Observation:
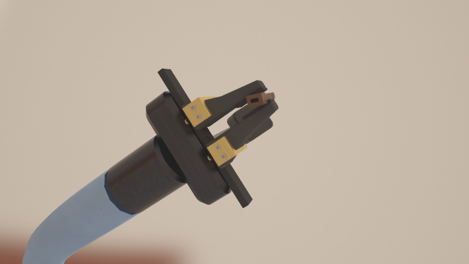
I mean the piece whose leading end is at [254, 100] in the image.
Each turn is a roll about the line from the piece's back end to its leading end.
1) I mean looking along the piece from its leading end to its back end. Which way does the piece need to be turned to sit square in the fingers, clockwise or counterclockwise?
counterclockwise
